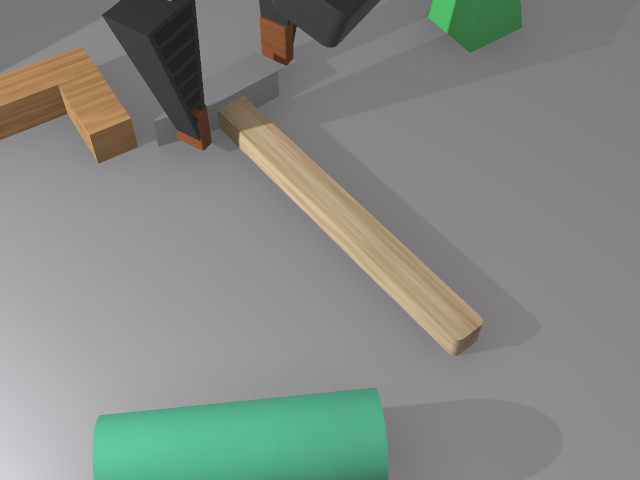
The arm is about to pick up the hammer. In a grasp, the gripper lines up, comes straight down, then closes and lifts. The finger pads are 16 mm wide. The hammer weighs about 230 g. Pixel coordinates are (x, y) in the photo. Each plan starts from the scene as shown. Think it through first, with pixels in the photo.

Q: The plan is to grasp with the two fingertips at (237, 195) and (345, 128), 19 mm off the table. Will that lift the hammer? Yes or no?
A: Way in: clear.
Between the pads: nothing. They close 4 mm short of it.
Answer: No

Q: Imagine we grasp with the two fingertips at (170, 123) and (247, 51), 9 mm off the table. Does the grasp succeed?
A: Way in: a finger hits the hammer at (157, 118).
Answer: No.
